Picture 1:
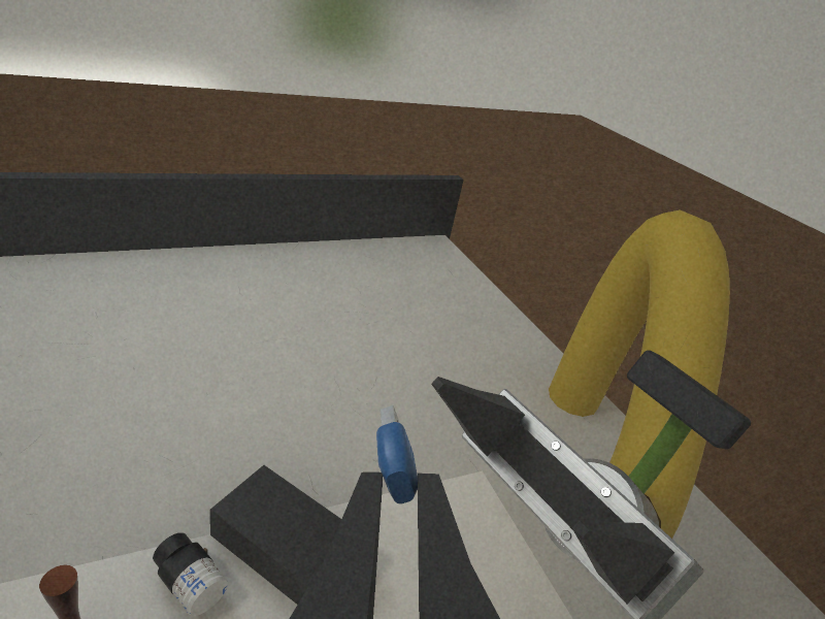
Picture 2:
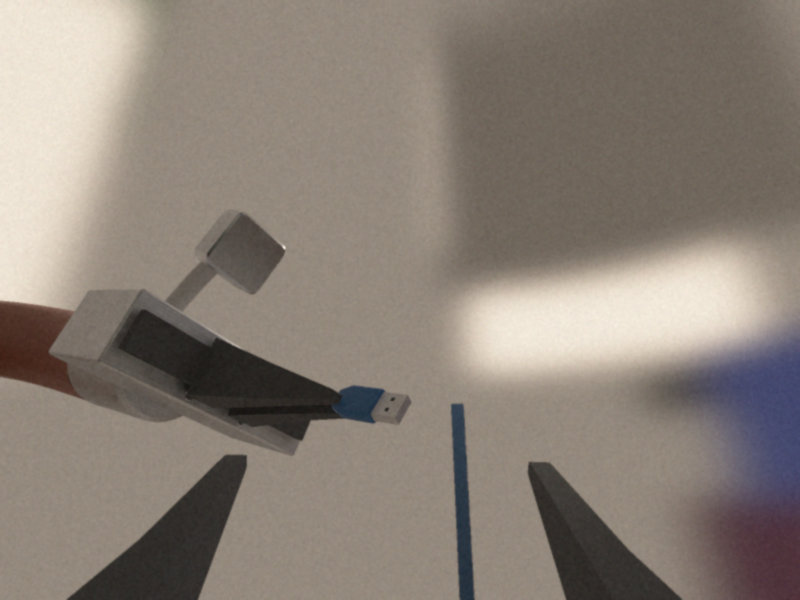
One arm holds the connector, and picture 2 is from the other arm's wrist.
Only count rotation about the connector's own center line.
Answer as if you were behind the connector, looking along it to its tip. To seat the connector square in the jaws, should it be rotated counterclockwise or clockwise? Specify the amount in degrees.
19° clockwise
